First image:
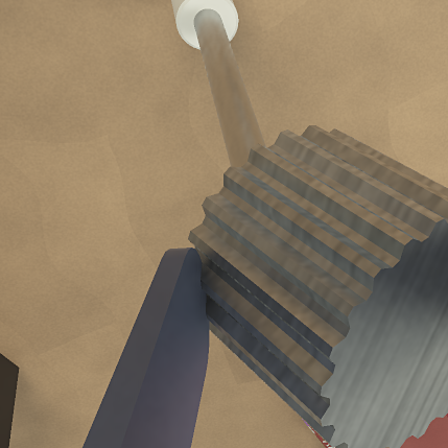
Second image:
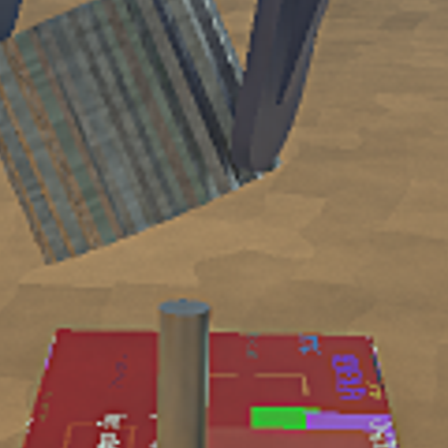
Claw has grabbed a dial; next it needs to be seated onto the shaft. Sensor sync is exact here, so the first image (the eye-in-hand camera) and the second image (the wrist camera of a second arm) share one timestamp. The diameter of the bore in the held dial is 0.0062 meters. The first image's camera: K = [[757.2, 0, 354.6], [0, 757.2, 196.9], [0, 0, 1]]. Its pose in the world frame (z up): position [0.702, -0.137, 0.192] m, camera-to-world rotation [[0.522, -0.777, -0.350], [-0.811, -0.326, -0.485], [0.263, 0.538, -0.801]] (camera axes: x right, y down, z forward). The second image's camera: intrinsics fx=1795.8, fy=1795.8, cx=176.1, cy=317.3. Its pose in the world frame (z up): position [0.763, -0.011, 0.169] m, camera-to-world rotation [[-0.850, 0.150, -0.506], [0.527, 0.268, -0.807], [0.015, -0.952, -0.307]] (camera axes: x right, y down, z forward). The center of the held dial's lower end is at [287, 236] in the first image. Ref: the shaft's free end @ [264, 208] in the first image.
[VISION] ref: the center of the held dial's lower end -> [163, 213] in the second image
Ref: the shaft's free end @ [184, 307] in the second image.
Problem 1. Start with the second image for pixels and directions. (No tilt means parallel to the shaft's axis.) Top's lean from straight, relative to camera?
11° away from the camera.

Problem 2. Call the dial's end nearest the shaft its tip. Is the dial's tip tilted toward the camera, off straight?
Yes.

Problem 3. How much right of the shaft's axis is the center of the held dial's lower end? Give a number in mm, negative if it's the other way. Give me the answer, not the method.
-2.5

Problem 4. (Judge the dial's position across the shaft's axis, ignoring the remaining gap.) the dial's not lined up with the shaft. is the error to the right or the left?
to the left

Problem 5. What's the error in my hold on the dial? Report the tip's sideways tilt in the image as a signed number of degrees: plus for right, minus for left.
24°

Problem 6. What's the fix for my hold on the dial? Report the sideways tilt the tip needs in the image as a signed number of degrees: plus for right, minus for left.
-24°

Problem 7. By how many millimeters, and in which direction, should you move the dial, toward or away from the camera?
2.8 mm away from the camera

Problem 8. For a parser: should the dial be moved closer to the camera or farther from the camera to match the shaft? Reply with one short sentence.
It should be moved farther from the camera.

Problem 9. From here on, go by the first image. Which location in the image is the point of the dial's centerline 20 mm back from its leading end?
[403, 320]

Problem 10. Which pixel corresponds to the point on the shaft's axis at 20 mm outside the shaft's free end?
[293, 304]

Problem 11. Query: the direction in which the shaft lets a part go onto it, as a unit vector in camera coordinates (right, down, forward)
[-0.26, -0.54, 0.80]

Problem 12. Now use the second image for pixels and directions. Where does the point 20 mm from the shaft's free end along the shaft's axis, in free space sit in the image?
[187, 136]

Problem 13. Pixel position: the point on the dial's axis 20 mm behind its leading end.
[92, 46]

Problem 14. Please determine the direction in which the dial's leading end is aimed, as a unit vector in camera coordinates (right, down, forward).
[0.39, 0.91, 0.12]

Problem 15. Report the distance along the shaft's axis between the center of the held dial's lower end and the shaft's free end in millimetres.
11.8 mm

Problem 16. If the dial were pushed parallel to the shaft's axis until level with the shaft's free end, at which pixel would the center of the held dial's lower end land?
[162, 314]

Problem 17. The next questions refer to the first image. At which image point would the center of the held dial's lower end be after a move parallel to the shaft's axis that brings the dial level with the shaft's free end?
[270, 185]

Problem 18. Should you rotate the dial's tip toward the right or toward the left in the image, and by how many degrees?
Toward the right, 26°

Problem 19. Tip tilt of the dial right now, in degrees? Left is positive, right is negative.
+26°
